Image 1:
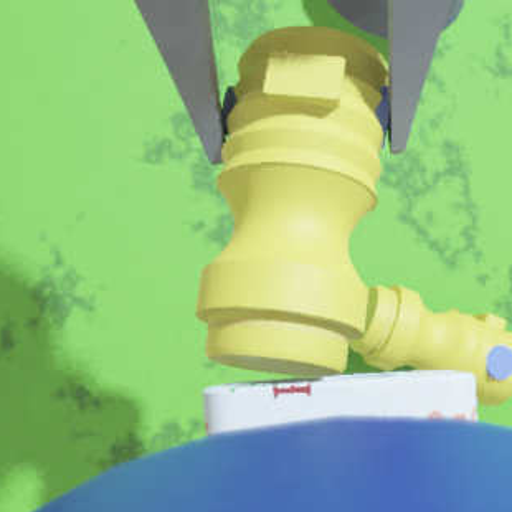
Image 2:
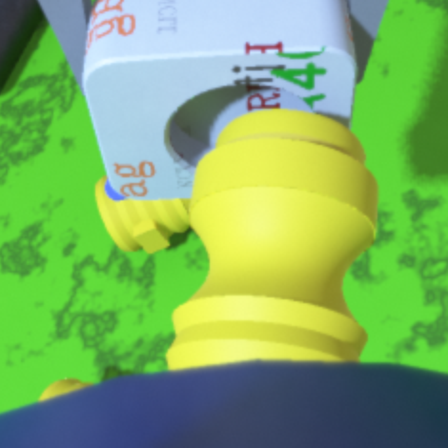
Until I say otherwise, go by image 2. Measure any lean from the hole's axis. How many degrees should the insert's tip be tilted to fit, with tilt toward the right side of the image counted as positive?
-10°
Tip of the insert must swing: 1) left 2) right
1
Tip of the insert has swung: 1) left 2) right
2
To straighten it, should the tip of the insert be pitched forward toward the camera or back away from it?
The tip should be pitched back away from the camera.
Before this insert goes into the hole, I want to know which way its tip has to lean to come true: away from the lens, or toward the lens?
Away from the lens
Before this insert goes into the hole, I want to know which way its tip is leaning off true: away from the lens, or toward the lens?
Toward the lens
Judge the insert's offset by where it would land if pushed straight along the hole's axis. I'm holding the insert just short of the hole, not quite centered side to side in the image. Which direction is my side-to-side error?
Rightward.
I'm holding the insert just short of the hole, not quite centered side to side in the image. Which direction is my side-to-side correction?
Leftward.
